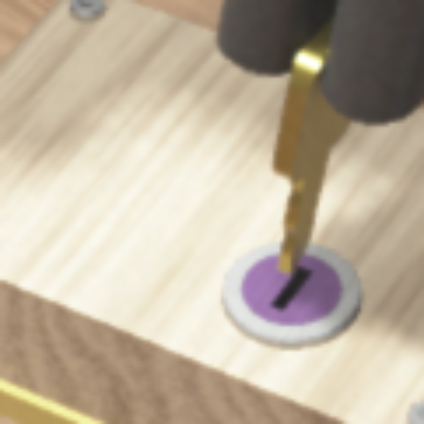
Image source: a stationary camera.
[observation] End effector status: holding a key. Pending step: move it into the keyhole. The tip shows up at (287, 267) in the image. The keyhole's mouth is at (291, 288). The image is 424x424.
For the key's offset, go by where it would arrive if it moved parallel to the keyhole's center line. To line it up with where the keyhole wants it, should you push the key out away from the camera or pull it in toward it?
Push out
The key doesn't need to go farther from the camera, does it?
Yes, it does.
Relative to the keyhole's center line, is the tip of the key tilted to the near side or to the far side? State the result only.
near side
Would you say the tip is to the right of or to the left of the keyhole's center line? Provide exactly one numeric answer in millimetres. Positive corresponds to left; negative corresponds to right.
+0.6
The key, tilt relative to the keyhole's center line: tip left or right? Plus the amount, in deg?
left, 9.0°
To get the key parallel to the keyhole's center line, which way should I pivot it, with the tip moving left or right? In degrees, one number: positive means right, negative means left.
+9.0
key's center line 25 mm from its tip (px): (318, 123)
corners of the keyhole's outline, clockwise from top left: (299, 265), (314, 271), (283, 312), (268, 306)
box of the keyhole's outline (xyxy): [268, 265, 314, 312]
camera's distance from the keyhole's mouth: 33.5 cm
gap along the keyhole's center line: 5.5 mm
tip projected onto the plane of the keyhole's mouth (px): (287, 295)
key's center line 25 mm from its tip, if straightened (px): (289, 134)
